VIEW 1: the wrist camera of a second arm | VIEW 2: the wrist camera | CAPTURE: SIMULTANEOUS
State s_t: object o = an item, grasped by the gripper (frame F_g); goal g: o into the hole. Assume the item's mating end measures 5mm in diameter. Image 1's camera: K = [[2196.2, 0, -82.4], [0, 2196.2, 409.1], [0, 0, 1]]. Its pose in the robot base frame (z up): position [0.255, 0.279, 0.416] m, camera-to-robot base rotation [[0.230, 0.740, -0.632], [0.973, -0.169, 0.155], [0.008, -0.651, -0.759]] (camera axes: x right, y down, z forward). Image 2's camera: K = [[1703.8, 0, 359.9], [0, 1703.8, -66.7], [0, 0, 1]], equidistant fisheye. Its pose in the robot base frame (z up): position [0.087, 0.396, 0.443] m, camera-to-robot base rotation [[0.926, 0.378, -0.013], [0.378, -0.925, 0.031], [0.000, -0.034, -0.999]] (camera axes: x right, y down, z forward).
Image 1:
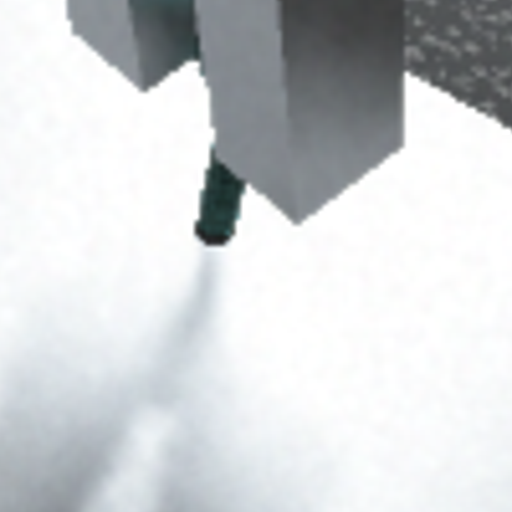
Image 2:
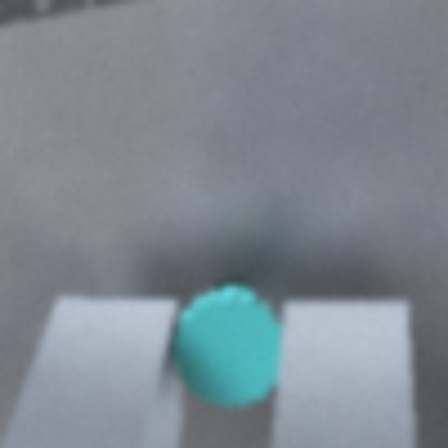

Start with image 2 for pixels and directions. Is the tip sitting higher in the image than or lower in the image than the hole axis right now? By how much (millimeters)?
0 mm
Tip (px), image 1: (216, 221)
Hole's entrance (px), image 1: (214, 230)
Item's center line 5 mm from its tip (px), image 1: (223, 191)
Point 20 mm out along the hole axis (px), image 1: (234, 98)
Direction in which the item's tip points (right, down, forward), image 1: [-0.04, 0.62, 0.78]
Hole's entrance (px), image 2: (233, 299)
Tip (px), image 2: (235, 305)
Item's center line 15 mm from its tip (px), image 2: (232, 328)
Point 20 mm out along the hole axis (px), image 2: (220, 332)
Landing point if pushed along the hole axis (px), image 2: (237, 302)
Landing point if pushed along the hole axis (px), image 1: (214, 233)
